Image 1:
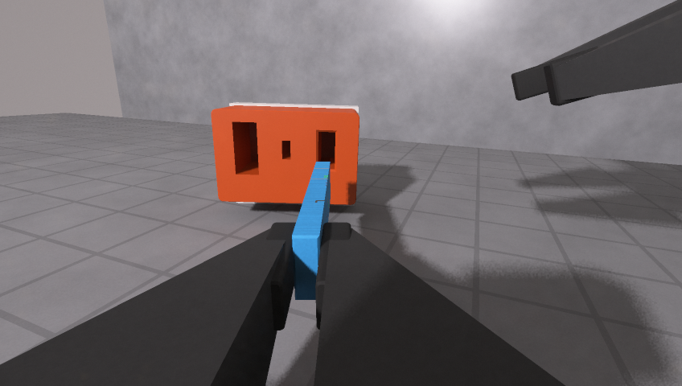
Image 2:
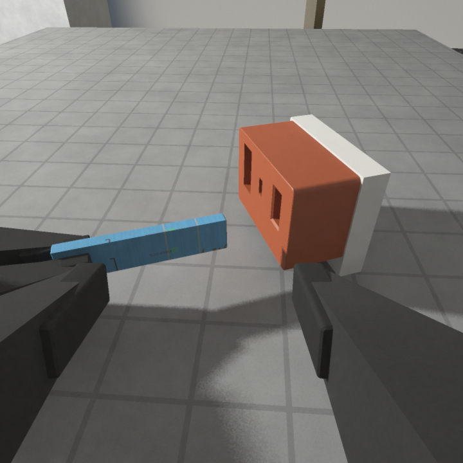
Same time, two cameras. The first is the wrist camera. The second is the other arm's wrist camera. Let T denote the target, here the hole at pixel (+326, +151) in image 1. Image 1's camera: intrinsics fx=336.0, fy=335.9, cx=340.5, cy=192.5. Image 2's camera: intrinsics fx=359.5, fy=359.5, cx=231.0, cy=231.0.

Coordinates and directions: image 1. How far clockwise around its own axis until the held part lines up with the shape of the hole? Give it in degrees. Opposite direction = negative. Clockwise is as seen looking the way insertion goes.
2

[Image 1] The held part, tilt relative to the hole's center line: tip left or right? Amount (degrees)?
0°

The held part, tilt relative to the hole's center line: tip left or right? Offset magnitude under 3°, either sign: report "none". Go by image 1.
none

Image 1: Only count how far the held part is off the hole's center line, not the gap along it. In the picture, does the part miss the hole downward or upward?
It misses downward in the picture.

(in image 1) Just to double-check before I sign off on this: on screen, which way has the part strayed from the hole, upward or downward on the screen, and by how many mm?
Downward, 8.9 mm
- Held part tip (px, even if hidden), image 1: (323, 179)
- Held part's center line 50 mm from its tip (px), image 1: (316, 217)
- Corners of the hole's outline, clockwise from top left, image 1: (318, 132), (335, 132), (334, 169), (317, 169)
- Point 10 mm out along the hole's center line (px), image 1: (325, 154)
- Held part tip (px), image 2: (225, 230)
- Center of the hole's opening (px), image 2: (275, 208)
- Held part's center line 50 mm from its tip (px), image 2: (131, 249)
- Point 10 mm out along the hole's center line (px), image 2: (258, 211)
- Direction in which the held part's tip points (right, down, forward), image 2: [0.95, -0.19, 0.23]
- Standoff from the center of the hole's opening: 28.7 mm
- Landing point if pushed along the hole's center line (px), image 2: (274, 220)
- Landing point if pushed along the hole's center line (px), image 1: (325, 166)

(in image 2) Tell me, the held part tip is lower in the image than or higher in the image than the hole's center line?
Lower

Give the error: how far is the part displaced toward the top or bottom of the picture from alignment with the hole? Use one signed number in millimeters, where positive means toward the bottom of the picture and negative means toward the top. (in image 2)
+6.9 mm
